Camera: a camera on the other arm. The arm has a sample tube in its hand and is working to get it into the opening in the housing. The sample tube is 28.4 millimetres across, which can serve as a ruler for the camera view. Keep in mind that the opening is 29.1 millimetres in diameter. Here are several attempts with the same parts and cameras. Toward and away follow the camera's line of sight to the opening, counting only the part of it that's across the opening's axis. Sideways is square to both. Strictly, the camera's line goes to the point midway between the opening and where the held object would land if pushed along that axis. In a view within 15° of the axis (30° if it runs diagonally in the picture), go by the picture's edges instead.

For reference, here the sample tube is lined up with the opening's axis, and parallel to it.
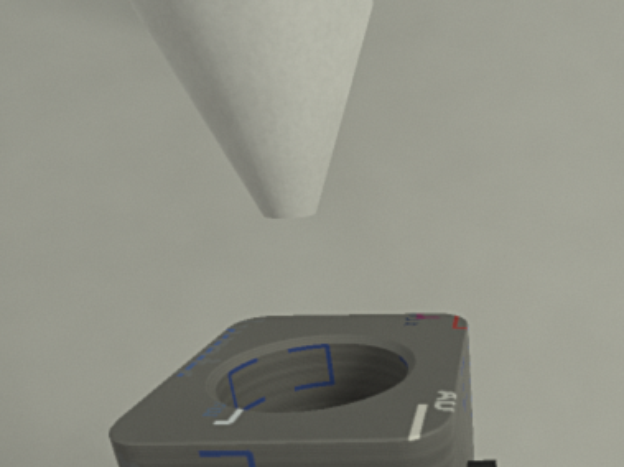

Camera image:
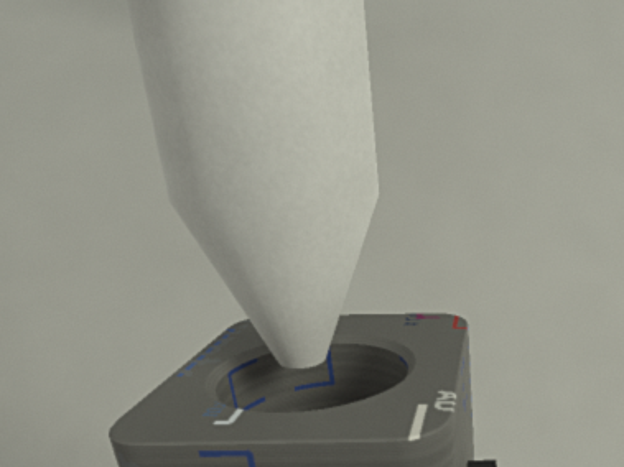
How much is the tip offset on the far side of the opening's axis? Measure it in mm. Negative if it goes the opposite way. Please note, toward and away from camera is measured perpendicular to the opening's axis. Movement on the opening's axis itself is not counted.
3.5
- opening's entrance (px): (314, 367)
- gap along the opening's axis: 0.2 mm

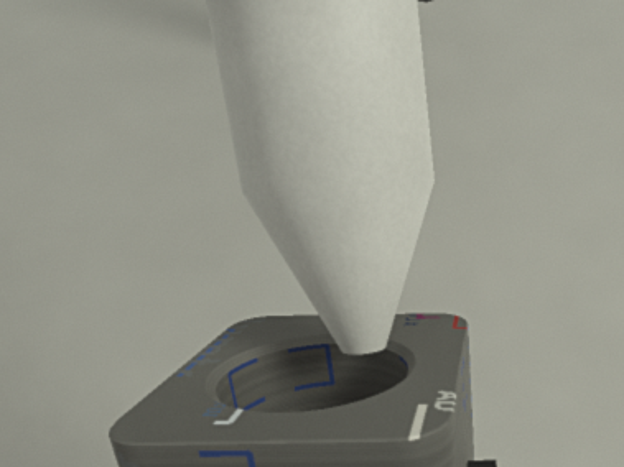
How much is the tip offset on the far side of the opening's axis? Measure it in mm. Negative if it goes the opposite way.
4.0
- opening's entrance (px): (314, 367)
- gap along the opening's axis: 0.8 mm

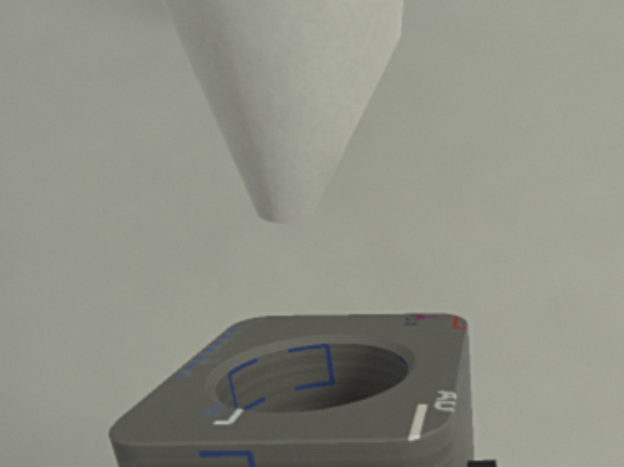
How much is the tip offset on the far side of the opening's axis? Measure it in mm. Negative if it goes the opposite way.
2.0
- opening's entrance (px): (314, 367)
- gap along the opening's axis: 22.9 mm

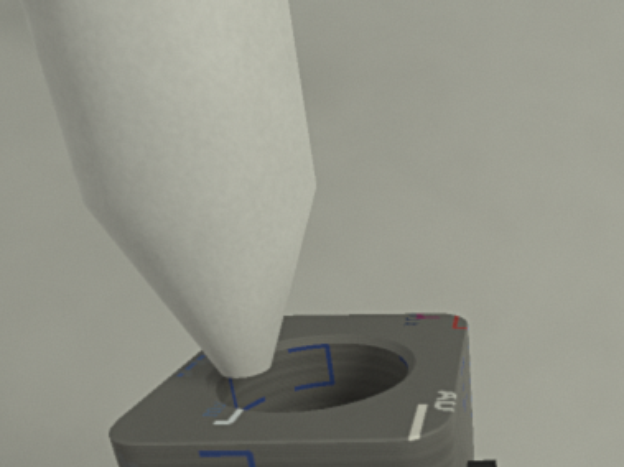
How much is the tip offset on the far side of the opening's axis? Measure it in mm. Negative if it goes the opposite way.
-0.1
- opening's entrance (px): (314, 367)
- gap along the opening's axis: 1.5 mm

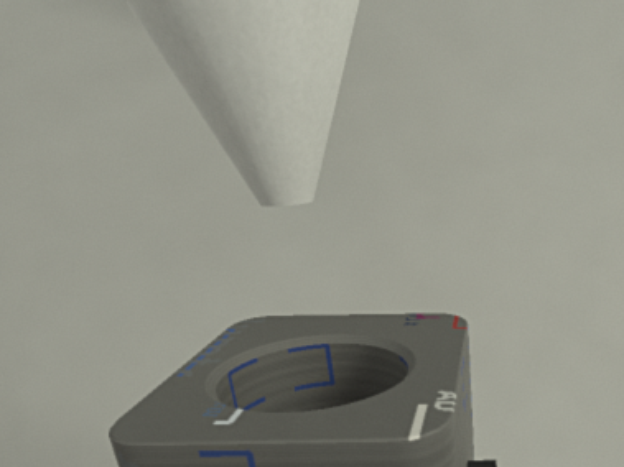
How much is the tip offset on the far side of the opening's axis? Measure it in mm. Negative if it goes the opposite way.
0.3
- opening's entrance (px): (314, 367)
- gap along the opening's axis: 25.0 mm

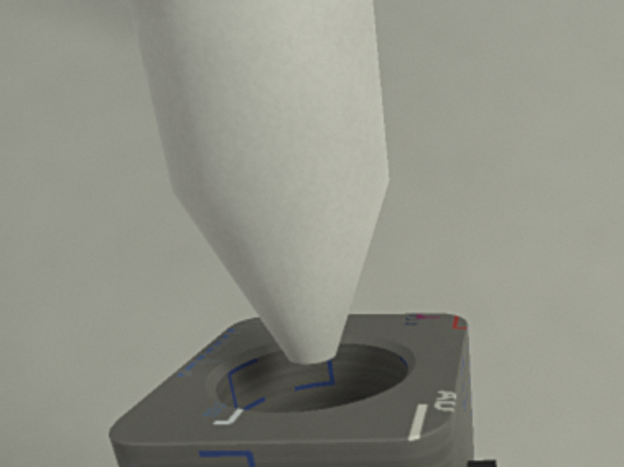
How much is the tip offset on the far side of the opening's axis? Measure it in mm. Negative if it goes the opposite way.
0.0
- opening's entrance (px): (314, 367)
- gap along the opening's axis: 2.1 mm

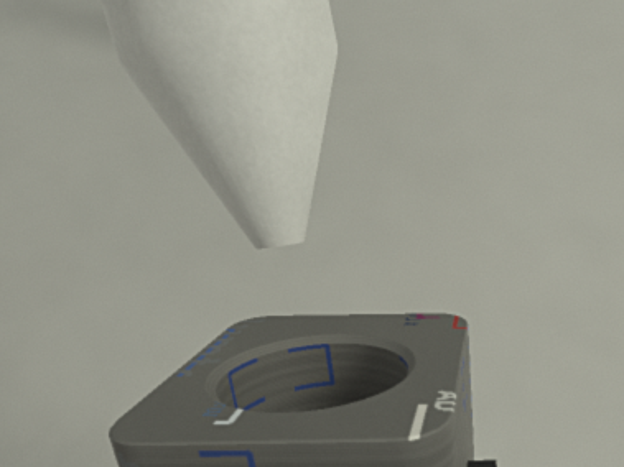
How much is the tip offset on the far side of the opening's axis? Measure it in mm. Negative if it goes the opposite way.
6.0
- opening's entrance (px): (314, 367)
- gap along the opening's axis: 18.2 mm
